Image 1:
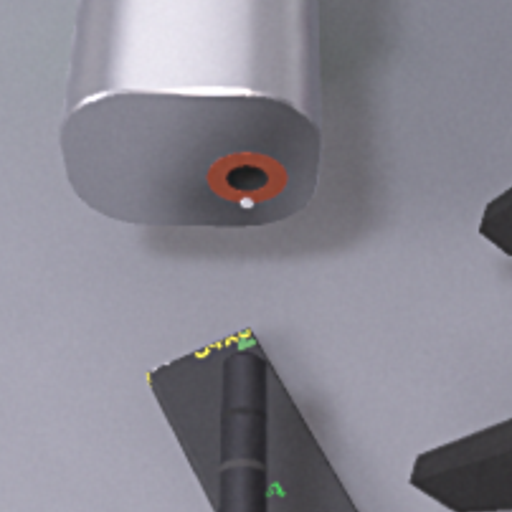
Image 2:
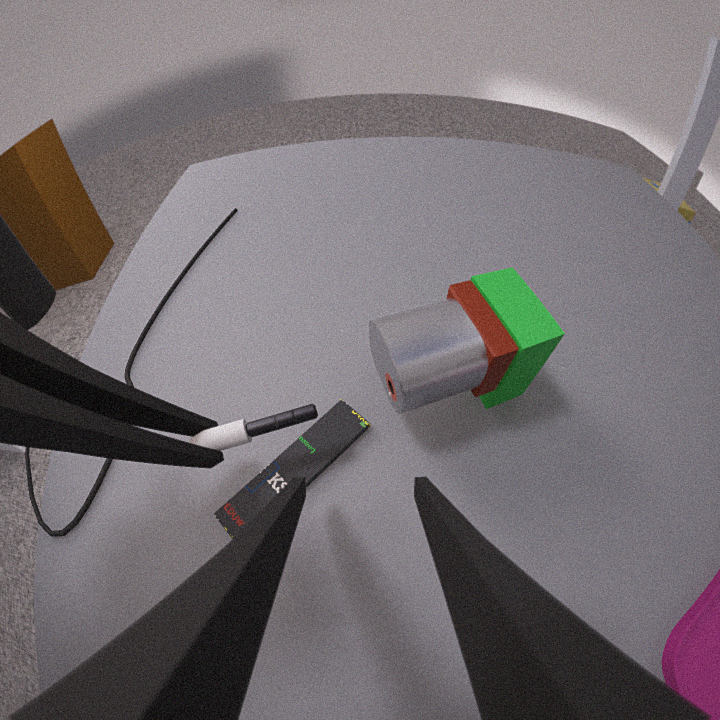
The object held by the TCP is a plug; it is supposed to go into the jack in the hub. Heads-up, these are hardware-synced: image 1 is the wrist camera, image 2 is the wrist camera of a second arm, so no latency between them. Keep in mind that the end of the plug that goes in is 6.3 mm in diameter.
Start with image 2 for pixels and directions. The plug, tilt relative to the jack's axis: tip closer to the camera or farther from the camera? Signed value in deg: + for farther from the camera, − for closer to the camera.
0

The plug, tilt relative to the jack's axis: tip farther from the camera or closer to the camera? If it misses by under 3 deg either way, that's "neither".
neither

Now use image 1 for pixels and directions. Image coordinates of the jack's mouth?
(247, 178)

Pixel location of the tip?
(244, 359)

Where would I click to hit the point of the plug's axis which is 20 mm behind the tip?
(243, 493)

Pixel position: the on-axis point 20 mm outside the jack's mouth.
(245, 286)

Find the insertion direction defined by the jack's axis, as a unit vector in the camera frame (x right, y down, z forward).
[0.02, -0.86, 0.51]

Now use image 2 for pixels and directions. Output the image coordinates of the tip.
(316, 410)

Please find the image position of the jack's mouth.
(391, 387)

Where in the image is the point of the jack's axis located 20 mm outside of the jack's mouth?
(345, 401)

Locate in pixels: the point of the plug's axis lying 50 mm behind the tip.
(204, 442)

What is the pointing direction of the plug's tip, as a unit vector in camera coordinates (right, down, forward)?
[0.95, -0.28, 0.14]

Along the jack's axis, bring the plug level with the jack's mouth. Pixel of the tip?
(391, 387)

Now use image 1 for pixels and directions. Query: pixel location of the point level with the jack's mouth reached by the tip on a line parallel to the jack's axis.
(247, 178)
